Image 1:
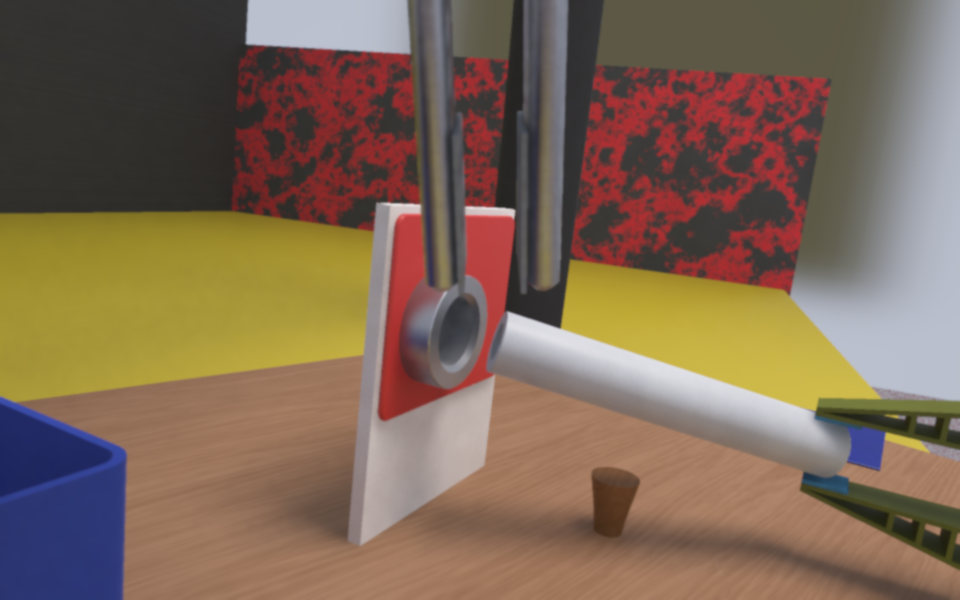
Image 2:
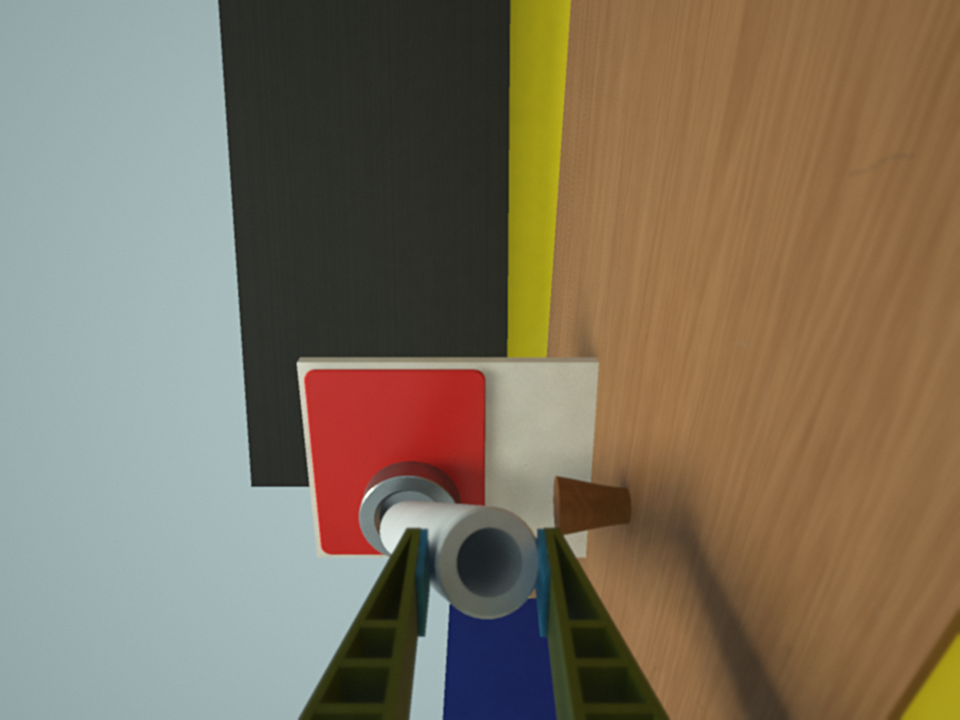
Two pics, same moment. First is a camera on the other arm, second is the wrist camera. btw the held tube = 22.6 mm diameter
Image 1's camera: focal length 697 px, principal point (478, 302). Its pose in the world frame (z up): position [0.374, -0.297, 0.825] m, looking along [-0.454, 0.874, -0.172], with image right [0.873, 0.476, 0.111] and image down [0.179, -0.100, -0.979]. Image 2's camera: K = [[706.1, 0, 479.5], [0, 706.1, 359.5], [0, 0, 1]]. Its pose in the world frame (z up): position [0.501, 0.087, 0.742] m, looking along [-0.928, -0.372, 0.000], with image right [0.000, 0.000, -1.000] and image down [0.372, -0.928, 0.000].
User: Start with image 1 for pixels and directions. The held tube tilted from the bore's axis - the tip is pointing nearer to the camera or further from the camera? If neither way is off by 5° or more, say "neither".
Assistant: Nearer

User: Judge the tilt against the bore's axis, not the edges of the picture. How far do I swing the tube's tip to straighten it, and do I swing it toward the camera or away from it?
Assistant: 34.3°, away from the camera

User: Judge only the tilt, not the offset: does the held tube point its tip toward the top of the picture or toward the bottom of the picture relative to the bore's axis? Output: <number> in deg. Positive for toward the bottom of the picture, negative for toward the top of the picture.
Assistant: -4.8

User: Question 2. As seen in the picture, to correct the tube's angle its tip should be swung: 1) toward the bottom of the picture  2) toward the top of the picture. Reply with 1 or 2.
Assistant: 1

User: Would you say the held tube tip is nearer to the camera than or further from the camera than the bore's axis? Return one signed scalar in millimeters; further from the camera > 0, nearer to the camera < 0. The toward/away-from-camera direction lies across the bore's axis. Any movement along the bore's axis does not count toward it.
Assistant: 5

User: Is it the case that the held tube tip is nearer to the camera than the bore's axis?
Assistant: No
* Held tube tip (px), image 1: (496, 341)
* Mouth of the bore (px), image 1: (460, 332)
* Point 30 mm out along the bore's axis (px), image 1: (536, 350)
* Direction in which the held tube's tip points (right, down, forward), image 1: [-0.94, -0.31, -0.12]
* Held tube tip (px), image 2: (409, 529)
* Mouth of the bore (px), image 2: (409, 520)
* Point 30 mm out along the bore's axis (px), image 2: (402, 567)
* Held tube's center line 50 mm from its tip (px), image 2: (428, 537)
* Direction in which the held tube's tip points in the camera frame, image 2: [-0.22, 0.18, 0.96]
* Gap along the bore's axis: 13 mm
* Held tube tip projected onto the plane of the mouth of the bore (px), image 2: (412, 511)
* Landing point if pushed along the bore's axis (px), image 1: (465, 334)

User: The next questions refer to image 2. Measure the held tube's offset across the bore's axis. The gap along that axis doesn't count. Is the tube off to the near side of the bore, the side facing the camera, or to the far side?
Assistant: near
